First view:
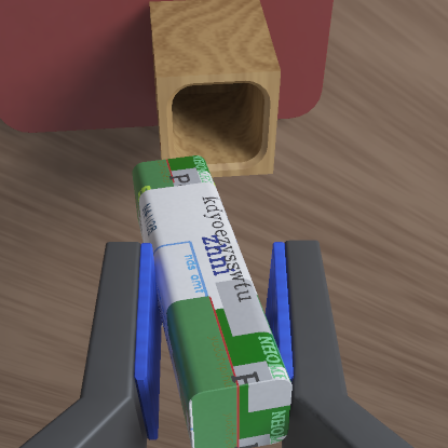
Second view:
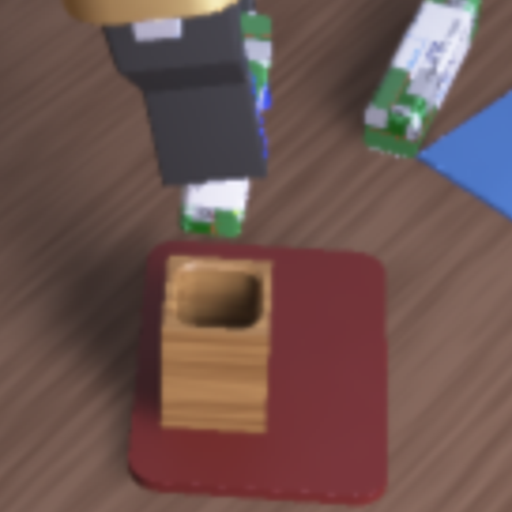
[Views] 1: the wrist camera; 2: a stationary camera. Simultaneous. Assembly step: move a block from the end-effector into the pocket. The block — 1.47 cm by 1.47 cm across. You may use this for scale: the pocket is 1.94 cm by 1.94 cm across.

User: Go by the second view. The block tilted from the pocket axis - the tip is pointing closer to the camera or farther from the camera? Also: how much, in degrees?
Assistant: Farther, 6 deg

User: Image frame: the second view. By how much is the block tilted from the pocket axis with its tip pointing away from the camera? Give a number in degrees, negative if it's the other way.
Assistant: +6

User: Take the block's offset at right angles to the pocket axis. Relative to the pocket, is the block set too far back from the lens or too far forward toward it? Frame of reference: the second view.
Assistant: Too far back from the lens, 11 mm.

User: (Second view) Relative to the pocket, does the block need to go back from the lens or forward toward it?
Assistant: Forward toward the lens, 11 mm.

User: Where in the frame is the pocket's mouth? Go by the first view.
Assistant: [218, 128]

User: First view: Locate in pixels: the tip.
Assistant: [171, 190]

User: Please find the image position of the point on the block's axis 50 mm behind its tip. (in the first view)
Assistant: [225, 369]

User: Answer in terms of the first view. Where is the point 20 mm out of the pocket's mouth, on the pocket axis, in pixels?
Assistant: [229, 187]

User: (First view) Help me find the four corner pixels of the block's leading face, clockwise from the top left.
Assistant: [130, 163], [205, 153], [208, 216], [138, 226]

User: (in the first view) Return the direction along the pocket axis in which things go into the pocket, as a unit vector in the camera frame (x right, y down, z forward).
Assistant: [-0.10, -0.77, 0.63]

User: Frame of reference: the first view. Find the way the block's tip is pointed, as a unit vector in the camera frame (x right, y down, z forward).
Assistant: [-0.21, -0.69, 0.69]

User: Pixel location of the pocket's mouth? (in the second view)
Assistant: [218, 295]

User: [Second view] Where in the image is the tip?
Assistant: [210, 211]

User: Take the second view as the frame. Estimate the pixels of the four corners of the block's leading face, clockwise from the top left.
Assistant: [181, 184], [242, 191], [239, 238], [178, 231]

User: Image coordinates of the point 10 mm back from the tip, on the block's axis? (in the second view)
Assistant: [214, 183]

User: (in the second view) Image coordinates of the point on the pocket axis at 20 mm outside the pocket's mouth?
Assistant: [220, 233]

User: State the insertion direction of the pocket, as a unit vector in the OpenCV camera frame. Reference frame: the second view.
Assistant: [0.02, 0.84, 0.55]

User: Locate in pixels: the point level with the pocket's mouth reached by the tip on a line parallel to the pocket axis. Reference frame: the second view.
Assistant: [208, 261]

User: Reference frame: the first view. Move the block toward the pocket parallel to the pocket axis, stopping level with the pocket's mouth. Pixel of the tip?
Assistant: [166, 142]

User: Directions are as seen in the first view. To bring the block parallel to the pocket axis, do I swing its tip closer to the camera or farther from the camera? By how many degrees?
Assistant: Closer, 5 deg

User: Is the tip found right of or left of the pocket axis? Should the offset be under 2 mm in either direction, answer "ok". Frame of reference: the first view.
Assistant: Left

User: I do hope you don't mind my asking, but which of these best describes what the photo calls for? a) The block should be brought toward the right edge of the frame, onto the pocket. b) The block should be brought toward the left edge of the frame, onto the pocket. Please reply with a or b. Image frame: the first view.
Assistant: a
